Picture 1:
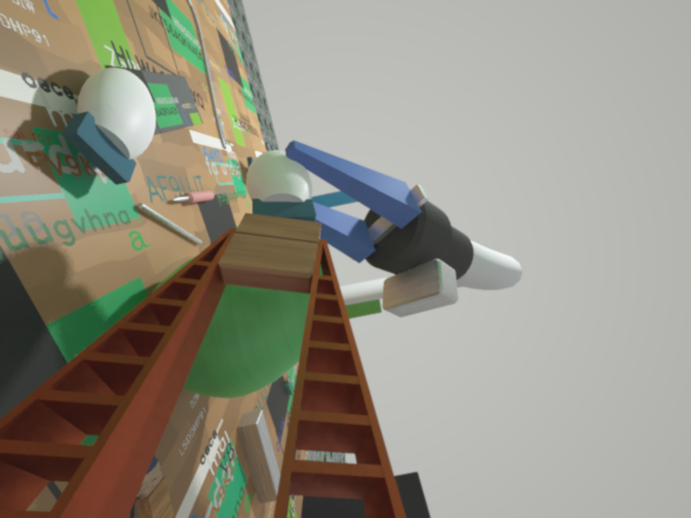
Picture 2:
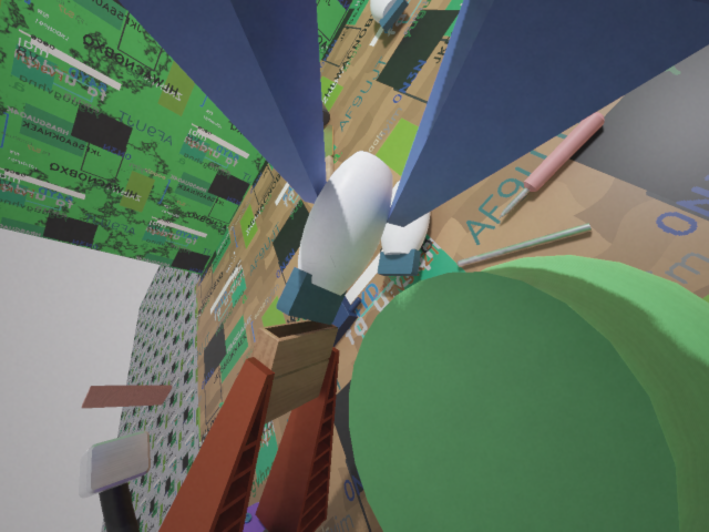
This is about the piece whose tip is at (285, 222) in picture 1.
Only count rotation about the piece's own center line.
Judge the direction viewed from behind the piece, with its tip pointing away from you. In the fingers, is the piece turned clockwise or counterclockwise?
Clockwise
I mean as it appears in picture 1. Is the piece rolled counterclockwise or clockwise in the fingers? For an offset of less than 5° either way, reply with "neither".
Counterclockwise
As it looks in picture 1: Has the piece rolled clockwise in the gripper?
No
